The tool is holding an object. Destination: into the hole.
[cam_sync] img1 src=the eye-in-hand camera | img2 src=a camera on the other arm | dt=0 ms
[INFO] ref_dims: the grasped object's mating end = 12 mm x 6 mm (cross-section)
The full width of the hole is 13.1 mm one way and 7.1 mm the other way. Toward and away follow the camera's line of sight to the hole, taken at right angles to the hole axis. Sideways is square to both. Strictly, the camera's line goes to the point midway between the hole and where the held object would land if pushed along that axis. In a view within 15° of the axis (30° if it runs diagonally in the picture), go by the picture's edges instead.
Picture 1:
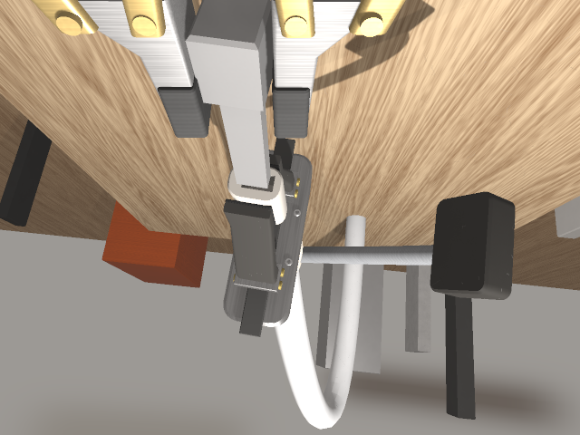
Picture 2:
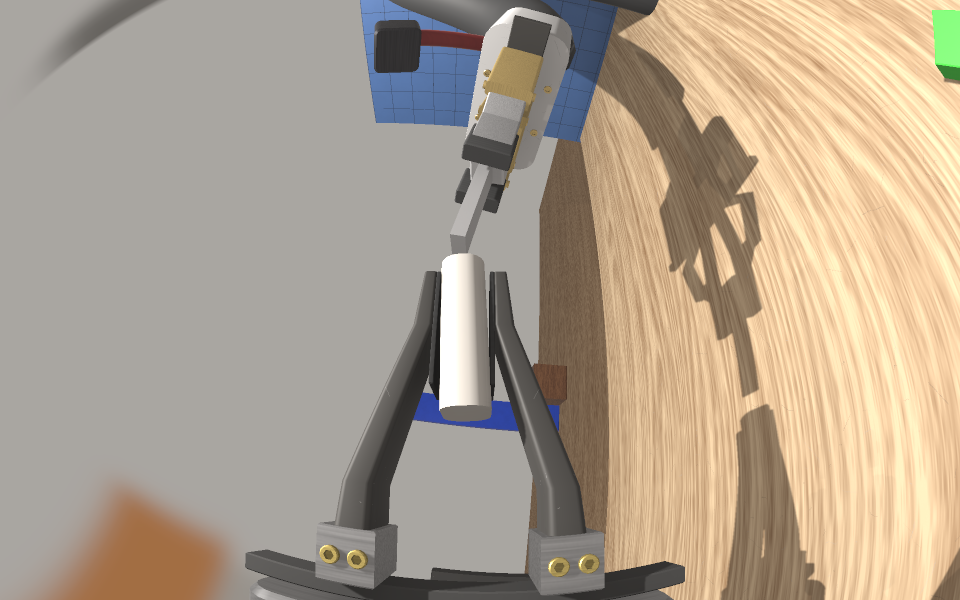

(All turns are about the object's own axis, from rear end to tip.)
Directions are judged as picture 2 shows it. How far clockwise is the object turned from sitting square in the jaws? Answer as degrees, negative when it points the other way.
-10
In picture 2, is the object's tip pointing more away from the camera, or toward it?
Toward
